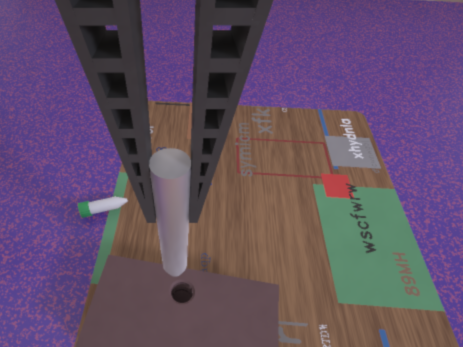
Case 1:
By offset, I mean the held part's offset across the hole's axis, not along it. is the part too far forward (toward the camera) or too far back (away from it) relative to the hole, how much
too far back, 5 mm
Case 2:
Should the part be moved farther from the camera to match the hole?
No
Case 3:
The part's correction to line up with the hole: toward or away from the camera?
Toward
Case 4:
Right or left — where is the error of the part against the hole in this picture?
Left
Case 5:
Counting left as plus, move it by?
-5 mm
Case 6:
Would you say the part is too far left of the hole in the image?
Yes
